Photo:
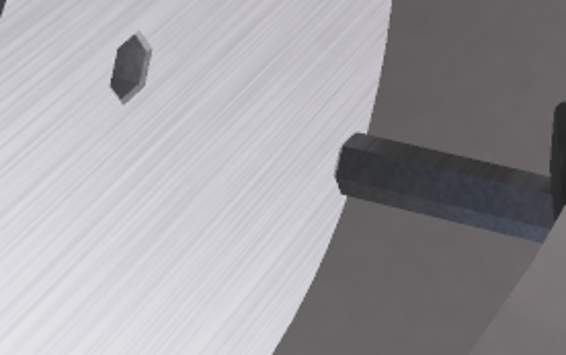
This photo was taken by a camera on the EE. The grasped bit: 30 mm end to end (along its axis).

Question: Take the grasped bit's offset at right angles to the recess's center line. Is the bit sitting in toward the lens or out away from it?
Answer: in

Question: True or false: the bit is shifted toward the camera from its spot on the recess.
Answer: True

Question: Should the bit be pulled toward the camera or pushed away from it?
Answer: pushed

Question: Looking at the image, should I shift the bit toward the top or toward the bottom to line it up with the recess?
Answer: Shift it toward the top of the image.

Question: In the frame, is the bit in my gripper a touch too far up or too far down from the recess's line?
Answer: down

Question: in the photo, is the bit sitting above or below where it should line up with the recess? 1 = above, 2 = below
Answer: 2

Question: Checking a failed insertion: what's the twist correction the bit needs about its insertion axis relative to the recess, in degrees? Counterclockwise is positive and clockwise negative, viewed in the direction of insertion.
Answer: 6°

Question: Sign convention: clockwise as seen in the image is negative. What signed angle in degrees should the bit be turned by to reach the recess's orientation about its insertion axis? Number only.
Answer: 6

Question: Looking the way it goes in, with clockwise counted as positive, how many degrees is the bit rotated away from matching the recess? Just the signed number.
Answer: +6
